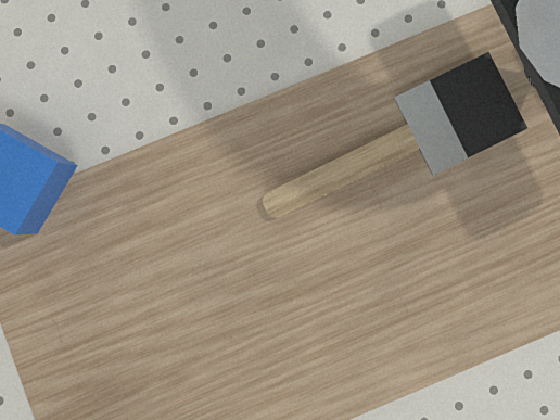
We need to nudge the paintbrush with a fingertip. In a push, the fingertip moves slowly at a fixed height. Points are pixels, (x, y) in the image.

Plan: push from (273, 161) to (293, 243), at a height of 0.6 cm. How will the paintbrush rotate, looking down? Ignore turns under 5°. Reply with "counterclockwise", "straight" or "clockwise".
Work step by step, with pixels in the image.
In the image, it goes mostly down.
The center of mass is at (417, 134).
The push's line passes left of the center of mass.
Pushing down, left of the center of mass, turns it counterclockwise.
Answer: counterclockwise
